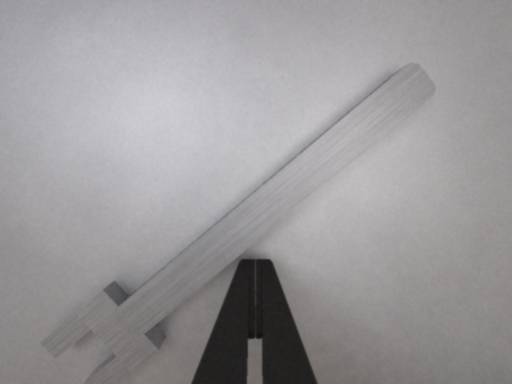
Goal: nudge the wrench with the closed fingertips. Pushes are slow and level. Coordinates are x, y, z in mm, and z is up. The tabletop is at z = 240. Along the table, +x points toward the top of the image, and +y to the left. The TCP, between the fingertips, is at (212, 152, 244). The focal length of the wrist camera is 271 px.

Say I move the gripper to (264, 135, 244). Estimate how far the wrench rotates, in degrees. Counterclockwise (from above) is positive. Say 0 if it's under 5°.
15

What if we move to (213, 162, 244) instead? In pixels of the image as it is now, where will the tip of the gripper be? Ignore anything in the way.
(227, 258)

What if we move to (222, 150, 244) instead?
(260, 235)
